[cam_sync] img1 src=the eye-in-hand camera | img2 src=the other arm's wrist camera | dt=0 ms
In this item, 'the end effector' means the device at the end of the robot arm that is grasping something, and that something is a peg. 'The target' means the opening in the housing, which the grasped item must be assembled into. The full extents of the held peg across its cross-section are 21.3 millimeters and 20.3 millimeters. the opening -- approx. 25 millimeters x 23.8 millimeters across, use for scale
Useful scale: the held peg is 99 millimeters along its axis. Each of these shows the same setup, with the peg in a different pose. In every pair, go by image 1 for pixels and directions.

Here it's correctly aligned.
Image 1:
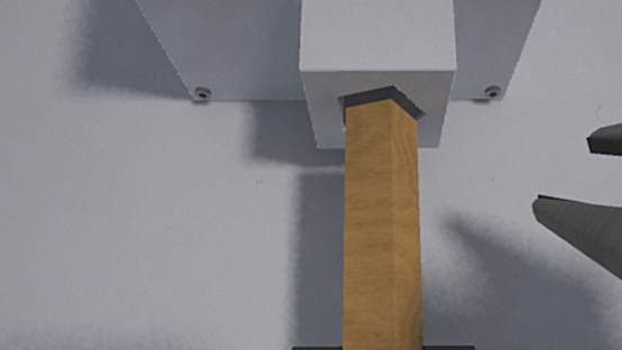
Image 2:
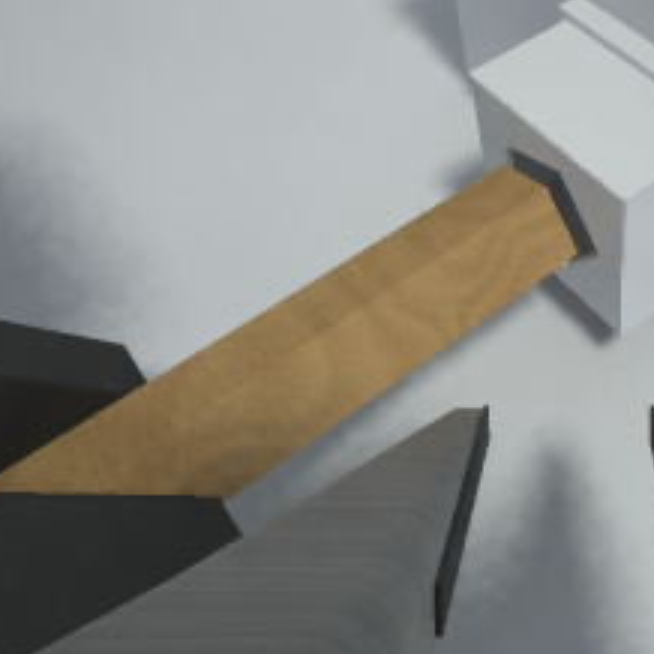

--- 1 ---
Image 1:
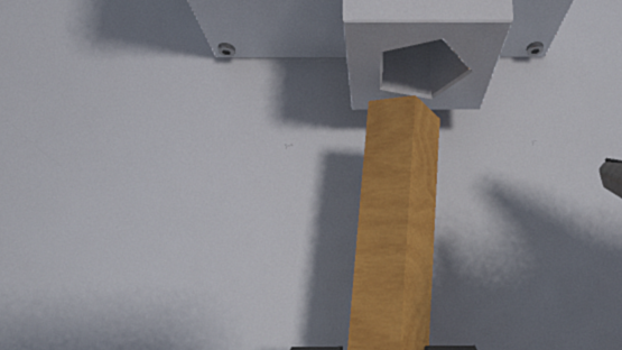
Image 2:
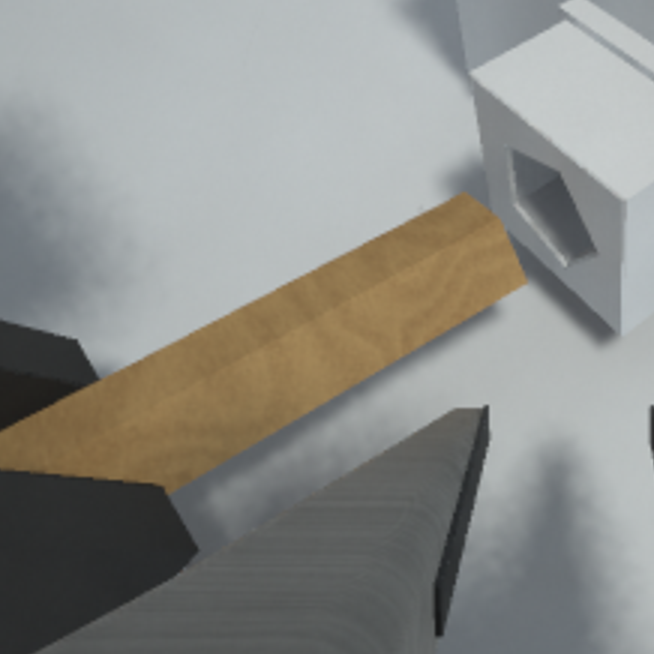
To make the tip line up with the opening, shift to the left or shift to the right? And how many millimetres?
6.0 mm right
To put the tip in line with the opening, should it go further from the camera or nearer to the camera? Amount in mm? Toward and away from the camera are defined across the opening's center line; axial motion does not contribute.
7.2 mm nearer
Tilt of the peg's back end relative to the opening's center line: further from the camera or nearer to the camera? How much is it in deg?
2° nearer
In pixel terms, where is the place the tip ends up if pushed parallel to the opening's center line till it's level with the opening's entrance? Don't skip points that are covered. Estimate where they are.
(400, 88)
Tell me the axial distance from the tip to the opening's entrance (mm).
8.9

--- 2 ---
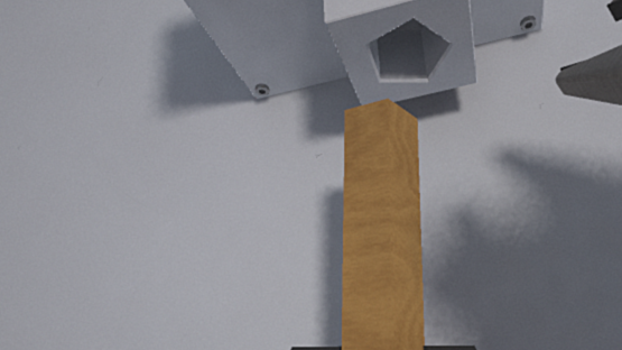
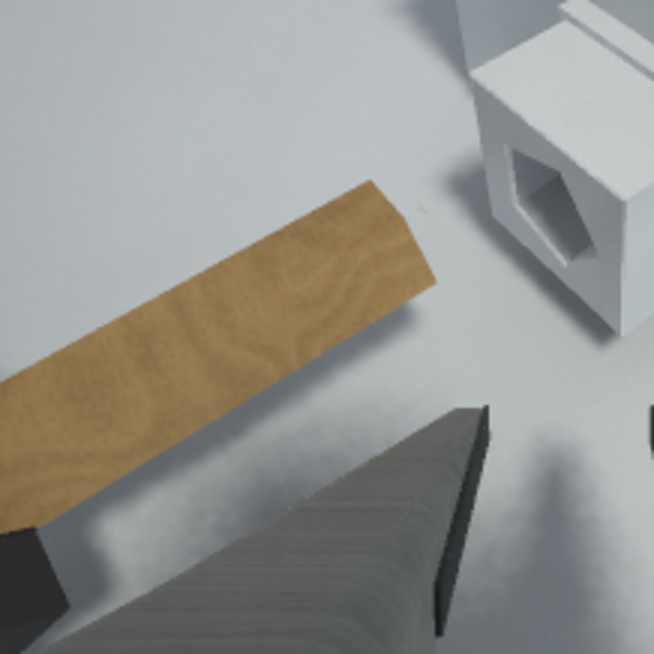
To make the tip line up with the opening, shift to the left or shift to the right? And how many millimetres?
10.7 mm right
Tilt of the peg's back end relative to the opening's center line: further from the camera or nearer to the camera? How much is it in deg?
4° further
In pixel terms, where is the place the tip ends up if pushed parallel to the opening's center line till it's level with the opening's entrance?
(373, 58)
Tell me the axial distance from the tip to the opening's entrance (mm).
23.4
